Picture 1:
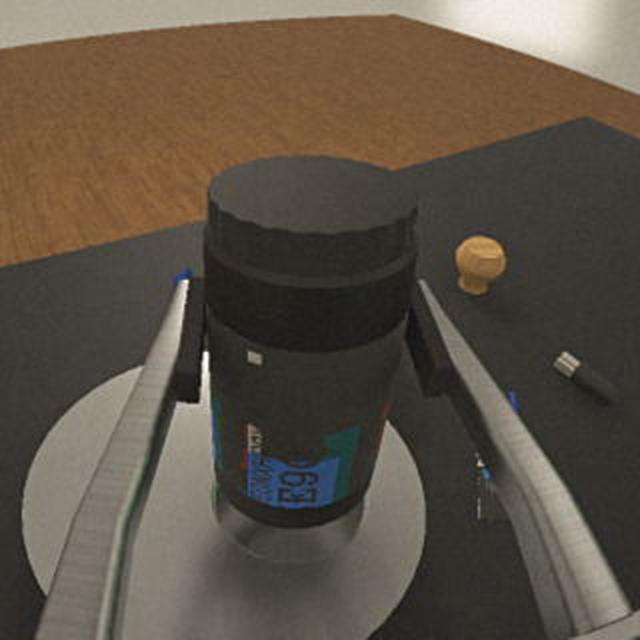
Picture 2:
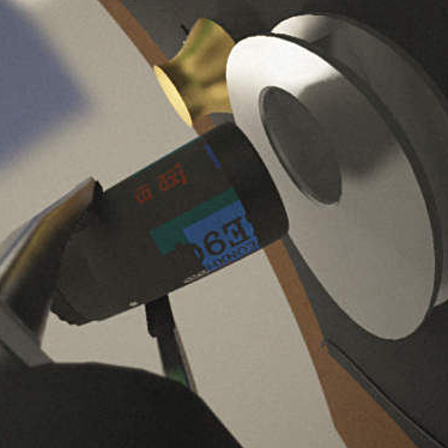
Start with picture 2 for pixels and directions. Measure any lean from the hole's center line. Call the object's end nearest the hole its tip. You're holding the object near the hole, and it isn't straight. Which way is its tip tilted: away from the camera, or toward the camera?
toward
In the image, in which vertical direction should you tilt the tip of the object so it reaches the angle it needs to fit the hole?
Up
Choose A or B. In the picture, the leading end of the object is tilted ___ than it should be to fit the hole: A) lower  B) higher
A
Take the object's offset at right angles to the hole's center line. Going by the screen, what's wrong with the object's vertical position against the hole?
It's low
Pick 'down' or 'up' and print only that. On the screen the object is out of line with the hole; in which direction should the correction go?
up
